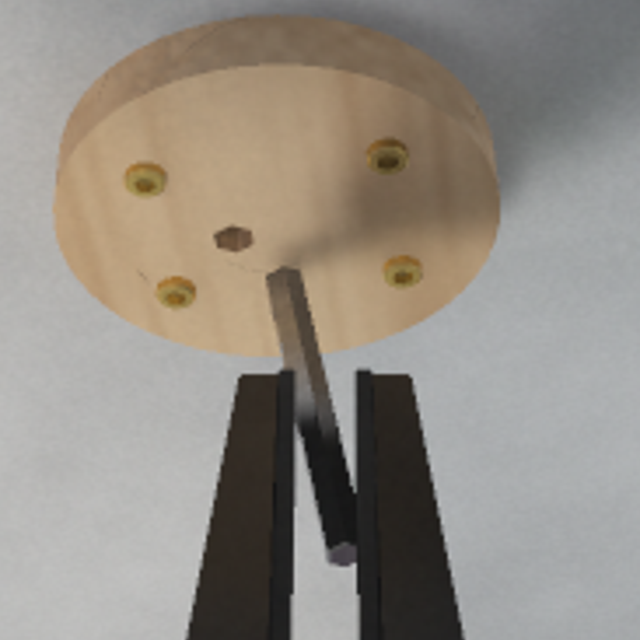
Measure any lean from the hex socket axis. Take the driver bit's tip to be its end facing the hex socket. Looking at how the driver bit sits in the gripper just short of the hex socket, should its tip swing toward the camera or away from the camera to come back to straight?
Its tip should swing 2° toward the camera.
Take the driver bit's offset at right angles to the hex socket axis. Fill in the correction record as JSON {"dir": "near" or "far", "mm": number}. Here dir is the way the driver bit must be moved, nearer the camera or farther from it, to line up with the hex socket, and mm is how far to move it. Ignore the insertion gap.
{"dir": "near", "mm": 3.4}
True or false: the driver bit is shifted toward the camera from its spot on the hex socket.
False
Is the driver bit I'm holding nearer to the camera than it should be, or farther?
It's farther than it should be.
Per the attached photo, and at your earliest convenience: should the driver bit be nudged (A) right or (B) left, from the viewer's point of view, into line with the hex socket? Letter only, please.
B
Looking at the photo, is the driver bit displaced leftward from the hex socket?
No
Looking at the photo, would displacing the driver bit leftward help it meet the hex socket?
Yes
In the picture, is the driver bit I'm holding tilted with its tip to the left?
Yes
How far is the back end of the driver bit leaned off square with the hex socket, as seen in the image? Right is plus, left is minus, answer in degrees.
9°
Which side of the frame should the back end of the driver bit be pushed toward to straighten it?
Left
